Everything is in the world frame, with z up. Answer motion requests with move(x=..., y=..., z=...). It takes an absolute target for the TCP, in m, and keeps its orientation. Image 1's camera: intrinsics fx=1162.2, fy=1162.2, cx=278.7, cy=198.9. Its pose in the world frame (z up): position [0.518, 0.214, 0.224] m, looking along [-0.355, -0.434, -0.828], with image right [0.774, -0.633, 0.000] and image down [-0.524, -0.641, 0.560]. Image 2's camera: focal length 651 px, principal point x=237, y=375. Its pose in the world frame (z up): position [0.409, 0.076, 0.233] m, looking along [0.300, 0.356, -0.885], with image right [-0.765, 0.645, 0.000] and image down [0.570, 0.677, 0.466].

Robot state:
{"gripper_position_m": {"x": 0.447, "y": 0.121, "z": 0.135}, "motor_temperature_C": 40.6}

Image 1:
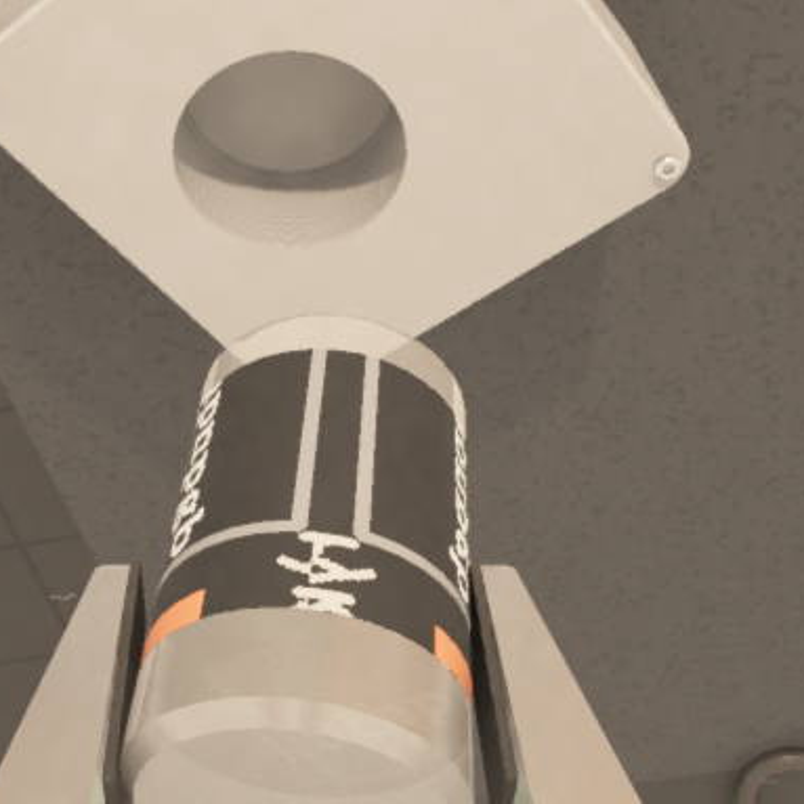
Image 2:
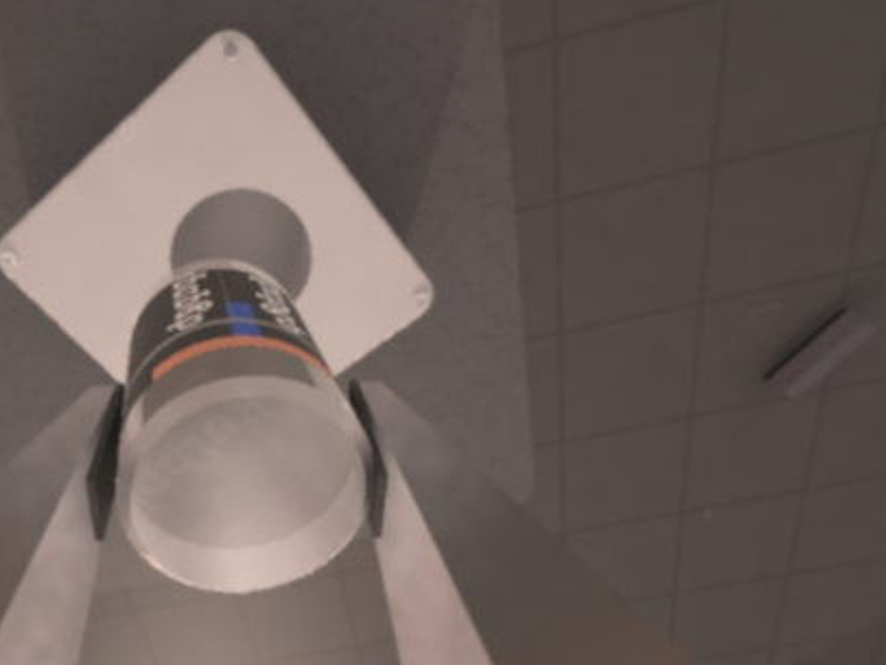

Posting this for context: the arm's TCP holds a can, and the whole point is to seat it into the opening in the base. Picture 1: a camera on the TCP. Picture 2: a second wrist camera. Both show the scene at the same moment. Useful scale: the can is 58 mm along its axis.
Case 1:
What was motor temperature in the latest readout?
40.6 C
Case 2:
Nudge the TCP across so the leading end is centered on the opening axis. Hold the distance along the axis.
move(x=0.444, y=0.127, z=0.135)
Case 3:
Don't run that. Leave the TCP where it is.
move(x=0.447, y=0.121, z=0.135)
